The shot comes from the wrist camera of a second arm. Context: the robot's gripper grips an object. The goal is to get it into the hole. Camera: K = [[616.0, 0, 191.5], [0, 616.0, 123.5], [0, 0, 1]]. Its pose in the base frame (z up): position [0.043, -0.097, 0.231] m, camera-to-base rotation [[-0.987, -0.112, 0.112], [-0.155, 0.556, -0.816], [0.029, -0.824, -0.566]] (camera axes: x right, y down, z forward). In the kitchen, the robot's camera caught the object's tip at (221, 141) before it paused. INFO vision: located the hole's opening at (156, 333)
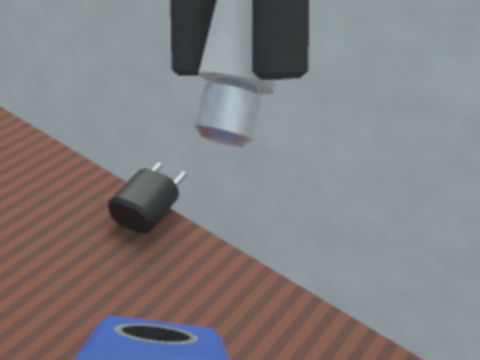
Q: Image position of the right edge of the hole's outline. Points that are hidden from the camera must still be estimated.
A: (190, 338)
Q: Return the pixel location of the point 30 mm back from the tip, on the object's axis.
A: (251, 18)
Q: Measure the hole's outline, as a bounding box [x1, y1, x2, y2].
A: [121, 325, 190, 342]
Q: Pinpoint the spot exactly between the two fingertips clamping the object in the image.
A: (235, 76)
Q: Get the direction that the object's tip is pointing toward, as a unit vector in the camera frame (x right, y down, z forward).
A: [-0.24, 0.96, -0.11]
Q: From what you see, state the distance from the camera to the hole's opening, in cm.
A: 13.4 cm
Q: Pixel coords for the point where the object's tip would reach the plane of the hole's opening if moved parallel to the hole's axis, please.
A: (198, 330)
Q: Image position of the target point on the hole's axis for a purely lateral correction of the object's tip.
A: (182, 132)
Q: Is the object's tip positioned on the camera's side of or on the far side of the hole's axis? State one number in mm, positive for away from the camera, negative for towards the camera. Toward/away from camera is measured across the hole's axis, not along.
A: 9.2
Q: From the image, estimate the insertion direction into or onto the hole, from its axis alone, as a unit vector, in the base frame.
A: [0.00, 0.68, -0.74]
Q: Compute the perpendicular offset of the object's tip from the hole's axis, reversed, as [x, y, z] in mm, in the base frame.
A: [8.0, 7.4, 6.8]
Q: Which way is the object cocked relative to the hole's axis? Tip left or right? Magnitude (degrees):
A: Left, 7 degrees
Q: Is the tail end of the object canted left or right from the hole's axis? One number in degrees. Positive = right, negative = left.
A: 7
